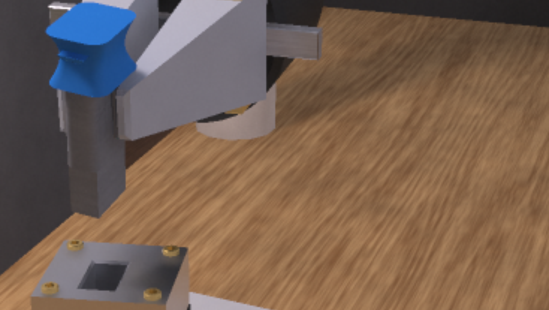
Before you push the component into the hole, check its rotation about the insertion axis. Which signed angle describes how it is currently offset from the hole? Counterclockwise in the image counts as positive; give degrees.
-15°
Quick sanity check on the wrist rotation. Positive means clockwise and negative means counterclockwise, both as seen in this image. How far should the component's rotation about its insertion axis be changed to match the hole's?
-15°
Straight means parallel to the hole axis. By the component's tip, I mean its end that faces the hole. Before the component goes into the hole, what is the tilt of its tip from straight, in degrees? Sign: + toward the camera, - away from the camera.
-10°
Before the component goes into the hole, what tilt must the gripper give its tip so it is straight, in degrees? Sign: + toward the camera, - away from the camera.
+10°
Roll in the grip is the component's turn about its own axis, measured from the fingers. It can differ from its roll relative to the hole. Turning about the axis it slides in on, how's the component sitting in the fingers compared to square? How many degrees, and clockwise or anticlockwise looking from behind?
5 degrees clockwise
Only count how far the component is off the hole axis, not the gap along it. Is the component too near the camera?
No
